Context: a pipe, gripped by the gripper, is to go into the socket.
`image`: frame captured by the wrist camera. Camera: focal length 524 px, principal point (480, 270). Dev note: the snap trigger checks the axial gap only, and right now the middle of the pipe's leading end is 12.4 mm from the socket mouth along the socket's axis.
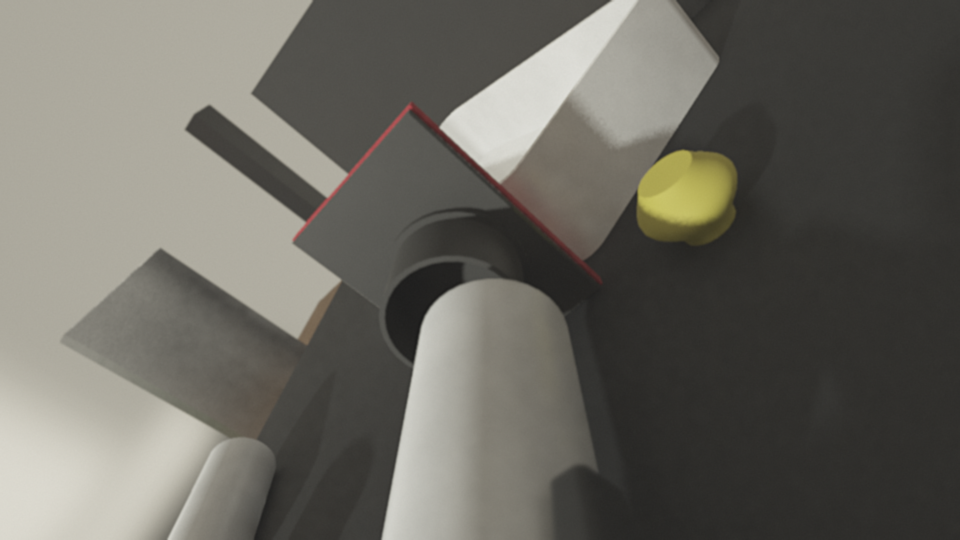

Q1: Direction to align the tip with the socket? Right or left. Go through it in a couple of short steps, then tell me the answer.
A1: Tip at (494, 341), socket at (454, 322)
Gap along the axis ≈ 12.4 mm
Pushed straight in, it lands at (493, 313)
Its miss has a component of 39.0 px right
Scale that way ≈ 3.67 px/mm
Offset = 39.0 / 3.67 = 10.6 mm
So: left
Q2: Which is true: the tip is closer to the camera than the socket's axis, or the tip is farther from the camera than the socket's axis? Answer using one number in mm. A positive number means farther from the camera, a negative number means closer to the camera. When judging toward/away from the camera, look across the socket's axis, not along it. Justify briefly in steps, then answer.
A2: Tip at (494, 341), socket at (454, 322)
Gap along the axis ≈ 12.4 mm
Pushed straight in, it lands at (493, 313)
Its miss has a component of 9.1 px closer to the camera
Scale that way ≈ 3.04 px/mm
Offset = 9.1 / 3.04 = 3.0 mm
So: -3.0
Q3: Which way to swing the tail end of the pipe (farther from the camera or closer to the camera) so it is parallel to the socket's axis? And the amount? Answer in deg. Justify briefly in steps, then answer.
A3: If it were straight, the pipe would be seen about 37° from end-on
It's seen about 38° from end-on
Its tail end leans 38 - 37 = 1° farther from the camera, so its tip points closer to the camera
So: 1° closer
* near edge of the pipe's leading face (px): (497, 279)
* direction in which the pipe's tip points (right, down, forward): [0.02, -0.51, 0.86]
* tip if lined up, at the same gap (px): (452, 350)
